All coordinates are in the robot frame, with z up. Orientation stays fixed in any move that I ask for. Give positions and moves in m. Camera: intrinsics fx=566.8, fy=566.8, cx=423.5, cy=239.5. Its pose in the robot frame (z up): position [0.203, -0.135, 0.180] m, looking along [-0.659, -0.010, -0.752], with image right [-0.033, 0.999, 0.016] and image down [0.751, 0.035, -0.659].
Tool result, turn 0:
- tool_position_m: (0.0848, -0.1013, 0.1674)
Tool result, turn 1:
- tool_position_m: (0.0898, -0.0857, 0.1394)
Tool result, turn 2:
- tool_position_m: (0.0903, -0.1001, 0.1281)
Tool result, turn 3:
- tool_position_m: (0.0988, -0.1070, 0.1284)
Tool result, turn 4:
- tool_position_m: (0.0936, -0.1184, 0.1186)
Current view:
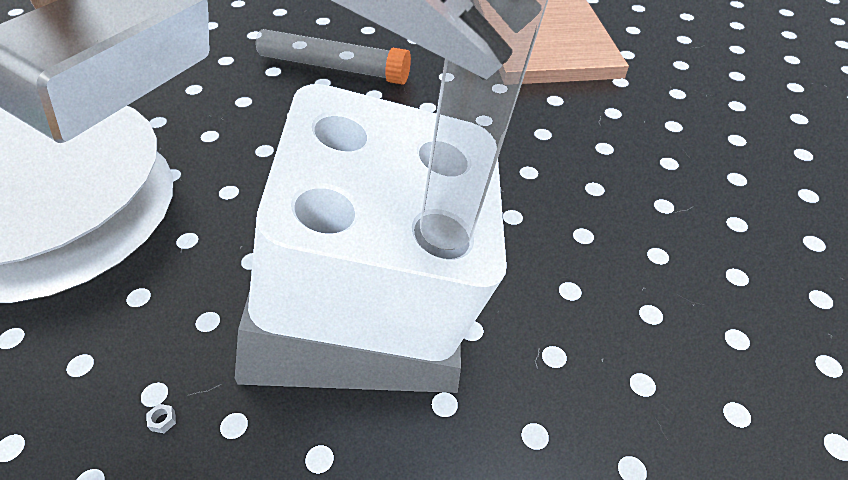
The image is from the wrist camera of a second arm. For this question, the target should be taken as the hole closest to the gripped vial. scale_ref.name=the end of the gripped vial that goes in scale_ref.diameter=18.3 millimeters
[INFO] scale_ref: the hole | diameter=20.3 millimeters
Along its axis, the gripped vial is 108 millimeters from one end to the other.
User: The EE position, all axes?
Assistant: (0.0936, -0.1184, 0.1186)
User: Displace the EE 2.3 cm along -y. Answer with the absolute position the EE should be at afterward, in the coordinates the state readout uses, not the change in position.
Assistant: (0.0936, -0.1414, 0.1186)
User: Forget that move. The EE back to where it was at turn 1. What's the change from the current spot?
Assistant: (-0.0038, 0.0327, 0.0208)
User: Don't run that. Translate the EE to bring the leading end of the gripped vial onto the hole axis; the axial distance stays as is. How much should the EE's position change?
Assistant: (-0.0037, 0.0010, -0.0003)
